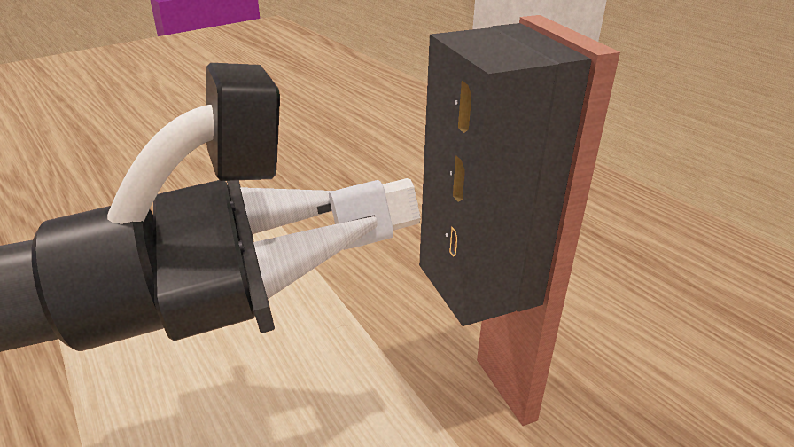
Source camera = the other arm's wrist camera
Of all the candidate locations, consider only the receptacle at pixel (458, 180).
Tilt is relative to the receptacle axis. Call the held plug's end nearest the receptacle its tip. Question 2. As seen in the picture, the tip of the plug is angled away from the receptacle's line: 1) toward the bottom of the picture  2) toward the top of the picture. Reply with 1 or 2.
2
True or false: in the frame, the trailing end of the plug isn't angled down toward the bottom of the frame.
False
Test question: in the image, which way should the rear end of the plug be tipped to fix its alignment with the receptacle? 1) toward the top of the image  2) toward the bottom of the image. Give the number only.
1
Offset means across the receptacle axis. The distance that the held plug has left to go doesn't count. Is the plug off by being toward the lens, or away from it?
Away from the lens, 14.5 mm.
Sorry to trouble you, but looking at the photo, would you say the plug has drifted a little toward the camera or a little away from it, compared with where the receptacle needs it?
away
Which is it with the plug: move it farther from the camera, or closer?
Move it closer to the camera, 14.5 mm.
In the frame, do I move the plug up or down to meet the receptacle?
up
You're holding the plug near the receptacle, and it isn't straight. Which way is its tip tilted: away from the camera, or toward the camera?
toward
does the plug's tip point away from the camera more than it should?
no
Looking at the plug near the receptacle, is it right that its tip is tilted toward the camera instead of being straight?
Yes
